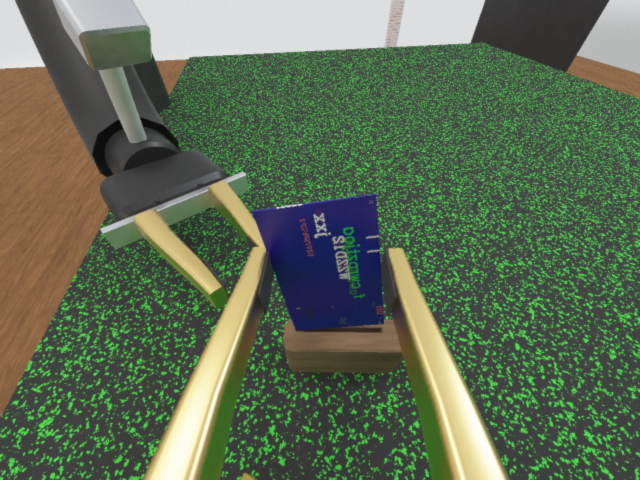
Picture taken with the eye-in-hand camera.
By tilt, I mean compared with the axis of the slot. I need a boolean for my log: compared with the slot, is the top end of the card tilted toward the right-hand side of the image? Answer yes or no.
no
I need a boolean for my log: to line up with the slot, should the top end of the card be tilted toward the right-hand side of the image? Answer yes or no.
yes
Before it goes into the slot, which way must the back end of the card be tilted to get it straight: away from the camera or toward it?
The back end must be tilted 9.8° toward the camera.
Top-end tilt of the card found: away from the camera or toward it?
The top end is tilted 9.8° away from the camera.
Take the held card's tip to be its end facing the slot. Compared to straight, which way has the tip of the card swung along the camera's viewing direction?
Toward the camera
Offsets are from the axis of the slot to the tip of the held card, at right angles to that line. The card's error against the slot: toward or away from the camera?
Toward
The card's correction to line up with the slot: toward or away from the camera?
Away
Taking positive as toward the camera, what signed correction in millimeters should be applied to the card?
-4 mm
